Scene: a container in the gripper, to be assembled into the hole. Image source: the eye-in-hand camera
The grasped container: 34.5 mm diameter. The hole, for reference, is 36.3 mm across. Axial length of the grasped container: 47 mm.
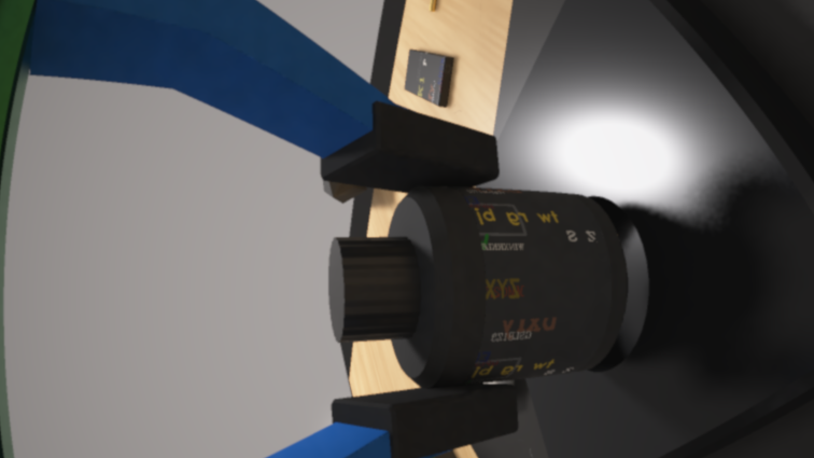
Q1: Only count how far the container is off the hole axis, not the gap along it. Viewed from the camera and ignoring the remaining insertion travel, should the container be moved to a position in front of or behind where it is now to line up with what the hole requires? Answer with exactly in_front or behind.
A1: behind

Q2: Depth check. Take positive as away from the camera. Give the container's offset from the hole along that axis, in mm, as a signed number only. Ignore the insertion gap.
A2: -3

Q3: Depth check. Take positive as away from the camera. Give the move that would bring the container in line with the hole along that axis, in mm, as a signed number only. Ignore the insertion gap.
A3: +3
